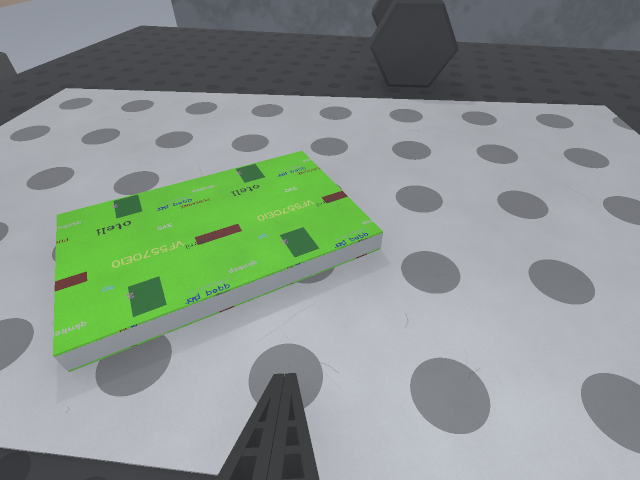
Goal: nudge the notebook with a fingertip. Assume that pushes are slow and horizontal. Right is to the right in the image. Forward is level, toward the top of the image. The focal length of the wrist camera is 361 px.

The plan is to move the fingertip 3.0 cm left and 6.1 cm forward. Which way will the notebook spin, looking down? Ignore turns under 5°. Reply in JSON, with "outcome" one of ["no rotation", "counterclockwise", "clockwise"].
{"outcome": "no rotation"}

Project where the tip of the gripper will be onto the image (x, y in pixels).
(228, 256)

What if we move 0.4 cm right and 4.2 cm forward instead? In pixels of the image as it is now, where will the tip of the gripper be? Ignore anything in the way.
(301, 289)
